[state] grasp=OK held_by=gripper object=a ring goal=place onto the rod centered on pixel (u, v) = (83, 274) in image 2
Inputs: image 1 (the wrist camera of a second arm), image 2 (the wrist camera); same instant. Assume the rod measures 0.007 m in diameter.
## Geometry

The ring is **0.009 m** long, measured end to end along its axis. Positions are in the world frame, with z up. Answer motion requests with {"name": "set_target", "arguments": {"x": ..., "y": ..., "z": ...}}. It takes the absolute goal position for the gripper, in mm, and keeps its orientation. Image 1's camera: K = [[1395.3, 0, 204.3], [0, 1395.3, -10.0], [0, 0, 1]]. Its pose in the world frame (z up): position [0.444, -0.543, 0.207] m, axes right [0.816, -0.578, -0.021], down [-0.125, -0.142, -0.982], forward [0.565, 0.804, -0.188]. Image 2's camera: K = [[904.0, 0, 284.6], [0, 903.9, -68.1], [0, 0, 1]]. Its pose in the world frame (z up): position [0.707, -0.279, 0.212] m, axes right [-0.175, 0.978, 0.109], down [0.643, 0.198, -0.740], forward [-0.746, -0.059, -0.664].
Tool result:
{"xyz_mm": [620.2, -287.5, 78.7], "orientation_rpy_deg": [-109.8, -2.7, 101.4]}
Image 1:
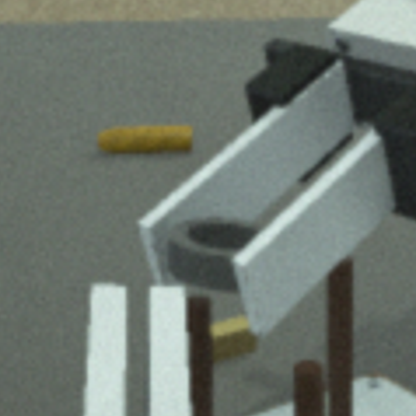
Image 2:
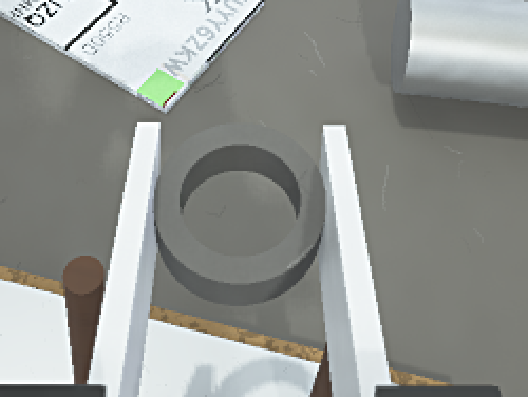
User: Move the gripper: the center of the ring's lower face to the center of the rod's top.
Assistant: {"name": "set_target", "arguments": {"x": 626.1, "y": -312.3, "z": 61.6}}
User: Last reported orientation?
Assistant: [-109.8, -2.7, 101.4]
